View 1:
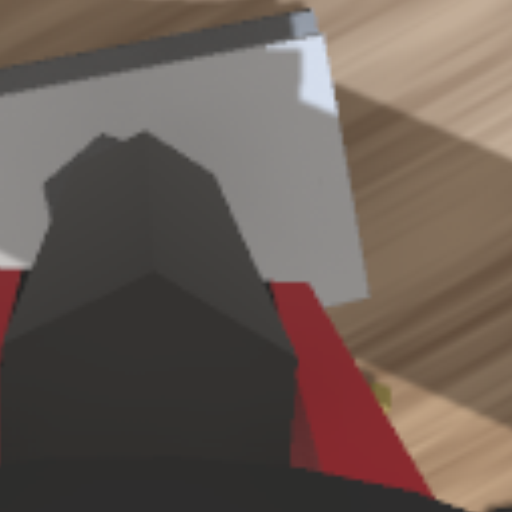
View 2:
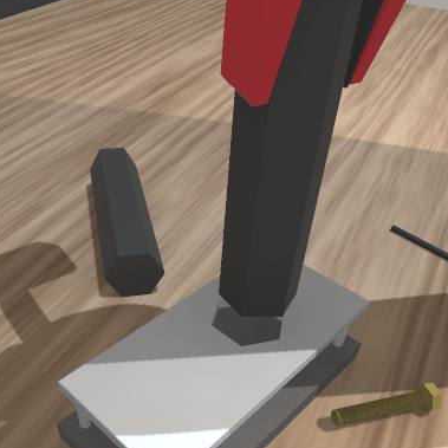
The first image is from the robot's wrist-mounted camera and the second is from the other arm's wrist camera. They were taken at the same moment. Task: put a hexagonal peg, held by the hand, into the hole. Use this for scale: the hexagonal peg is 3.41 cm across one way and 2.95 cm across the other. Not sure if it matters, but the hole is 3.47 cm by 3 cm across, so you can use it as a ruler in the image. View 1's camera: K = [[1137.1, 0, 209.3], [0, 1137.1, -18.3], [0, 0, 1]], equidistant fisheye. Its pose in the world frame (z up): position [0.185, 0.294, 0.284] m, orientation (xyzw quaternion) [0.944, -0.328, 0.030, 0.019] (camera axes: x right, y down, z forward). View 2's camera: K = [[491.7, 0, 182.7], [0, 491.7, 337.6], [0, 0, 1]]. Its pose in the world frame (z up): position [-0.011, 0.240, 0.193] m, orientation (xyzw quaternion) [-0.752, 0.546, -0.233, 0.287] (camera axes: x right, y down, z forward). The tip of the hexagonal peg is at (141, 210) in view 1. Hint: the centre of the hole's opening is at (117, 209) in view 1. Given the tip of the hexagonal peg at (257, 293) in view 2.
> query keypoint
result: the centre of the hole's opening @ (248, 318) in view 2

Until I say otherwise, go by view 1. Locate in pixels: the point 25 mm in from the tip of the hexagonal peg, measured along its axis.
(141, 234)

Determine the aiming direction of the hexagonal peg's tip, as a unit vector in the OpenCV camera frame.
[-0.06, 0.02, 1.00]

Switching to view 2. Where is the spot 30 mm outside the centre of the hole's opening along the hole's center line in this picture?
(258, 265)

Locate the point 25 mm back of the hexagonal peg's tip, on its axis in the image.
(264, 245)

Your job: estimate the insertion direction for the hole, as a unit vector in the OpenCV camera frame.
[-0.04, 0.69, 0.73]

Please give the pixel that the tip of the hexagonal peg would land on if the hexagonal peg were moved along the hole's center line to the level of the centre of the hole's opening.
(254, 311)

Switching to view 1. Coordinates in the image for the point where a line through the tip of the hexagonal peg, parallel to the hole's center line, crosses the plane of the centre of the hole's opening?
(140, 200)

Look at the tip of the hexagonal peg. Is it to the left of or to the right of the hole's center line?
right

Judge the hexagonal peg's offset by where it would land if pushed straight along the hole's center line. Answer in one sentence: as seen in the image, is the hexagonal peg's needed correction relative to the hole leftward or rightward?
Its needed correction is leftward.

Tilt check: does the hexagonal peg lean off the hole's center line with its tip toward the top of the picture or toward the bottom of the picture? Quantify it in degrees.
2° down

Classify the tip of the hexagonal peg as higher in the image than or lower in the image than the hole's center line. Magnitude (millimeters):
2 mm higher

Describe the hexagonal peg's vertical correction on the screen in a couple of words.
Move it down

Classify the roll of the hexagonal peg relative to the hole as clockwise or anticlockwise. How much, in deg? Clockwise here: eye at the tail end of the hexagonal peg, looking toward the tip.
14° clockwise

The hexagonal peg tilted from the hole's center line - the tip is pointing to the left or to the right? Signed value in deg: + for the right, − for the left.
0
